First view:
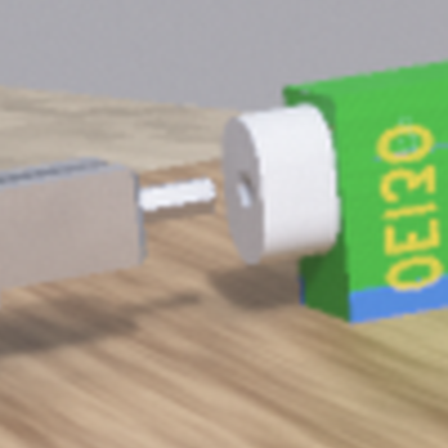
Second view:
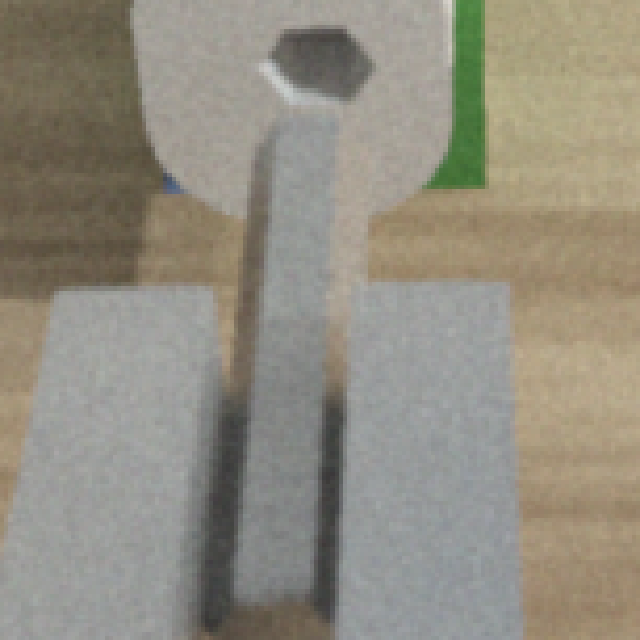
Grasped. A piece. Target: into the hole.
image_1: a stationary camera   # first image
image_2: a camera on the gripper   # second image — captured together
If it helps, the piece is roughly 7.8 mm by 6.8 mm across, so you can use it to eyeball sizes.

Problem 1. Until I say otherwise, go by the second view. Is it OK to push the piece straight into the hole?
Yes. It's lined up and straight, so guide it straight in.
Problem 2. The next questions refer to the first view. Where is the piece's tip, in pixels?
[210, 194]
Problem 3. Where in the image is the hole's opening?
[245, 189]
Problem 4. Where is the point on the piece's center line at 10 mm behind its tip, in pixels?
[163, 202]
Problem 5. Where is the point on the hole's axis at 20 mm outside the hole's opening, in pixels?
[152, 205]
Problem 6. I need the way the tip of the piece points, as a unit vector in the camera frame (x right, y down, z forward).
[0.96, -0.19, 0.20]
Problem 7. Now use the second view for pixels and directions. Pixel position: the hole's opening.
[318, 67]
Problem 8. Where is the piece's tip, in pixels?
[312, 147]
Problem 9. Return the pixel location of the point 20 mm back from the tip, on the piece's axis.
[293, 405]
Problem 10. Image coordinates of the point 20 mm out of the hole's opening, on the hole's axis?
[301, 299]
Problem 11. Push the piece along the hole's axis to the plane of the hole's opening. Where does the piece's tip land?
[318, 66]
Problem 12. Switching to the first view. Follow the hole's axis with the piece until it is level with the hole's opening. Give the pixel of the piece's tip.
[245, 188]
